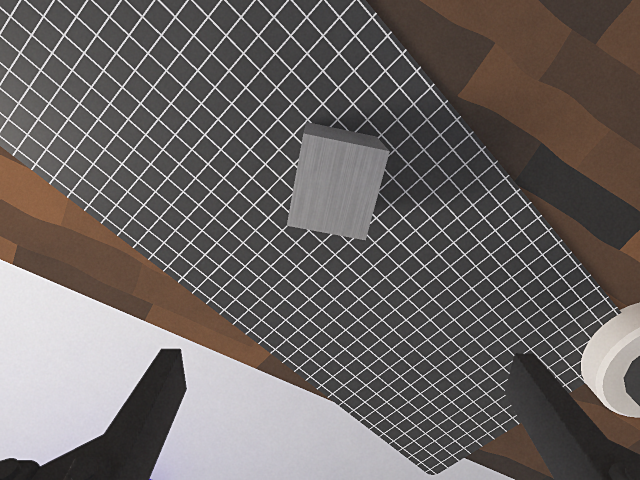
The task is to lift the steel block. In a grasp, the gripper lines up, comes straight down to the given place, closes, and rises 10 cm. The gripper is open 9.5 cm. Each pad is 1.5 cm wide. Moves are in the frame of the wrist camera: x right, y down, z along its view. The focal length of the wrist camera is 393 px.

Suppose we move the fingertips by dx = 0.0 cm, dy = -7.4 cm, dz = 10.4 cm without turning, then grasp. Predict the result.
It's held firmly, and lifts cleanly.

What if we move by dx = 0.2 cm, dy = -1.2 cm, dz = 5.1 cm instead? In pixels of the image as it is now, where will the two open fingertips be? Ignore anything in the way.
(231, 301) and (456, 305)

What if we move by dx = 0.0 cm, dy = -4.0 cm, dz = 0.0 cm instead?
(184, 231) and (509, 237)

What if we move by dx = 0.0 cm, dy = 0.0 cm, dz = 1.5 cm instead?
(199, 354) and (487, 358)

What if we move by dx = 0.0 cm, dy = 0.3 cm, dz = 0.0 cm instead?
(184, 381) and (509, 385)

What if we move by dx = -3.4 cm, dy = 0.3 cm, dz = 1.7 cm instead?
(99, 360) and (382, 364)

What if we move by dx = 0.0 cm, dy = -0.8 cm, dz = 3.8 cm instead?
(217, 315) and (462, 319)
